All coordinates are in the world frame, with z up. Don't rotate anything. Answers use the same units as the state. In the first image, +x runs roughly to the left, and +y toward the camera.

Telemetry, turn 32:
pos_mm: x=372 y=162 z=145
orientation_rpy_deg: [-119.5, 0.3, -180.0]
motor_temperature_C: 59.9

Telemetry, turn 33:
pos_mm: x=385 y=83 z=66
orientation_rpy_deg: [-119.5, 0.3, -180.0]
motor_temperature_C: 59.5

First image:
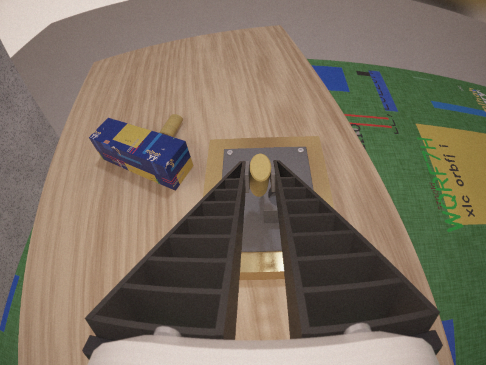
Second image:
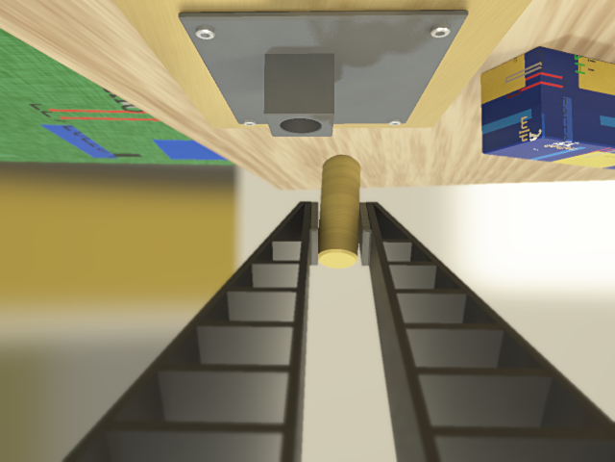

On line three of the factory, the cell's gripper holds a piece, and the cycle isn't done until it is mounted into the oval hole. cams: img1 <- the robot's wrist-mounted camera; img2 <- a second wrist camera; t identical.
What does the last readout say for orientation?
[-119.5, 0.3, -180.0]
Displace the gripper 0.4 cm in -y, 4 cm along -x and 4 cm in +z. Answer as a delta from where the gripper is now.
x=-40 y=-4 z=40
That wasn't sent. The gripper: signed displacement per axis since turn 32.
x=13 y=-79 z=-79
